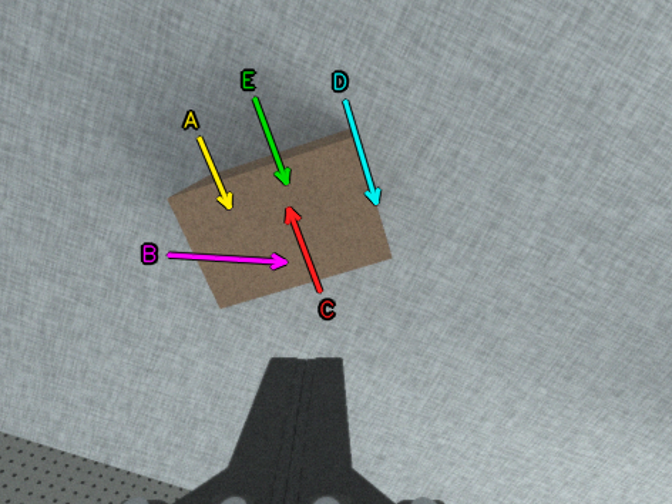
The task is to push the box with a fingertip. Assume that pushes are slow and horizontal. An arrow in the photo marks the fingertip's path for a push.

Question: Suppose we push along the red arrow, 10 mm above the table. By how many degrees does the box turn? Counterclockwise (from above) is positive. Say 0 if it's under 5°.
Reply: -18
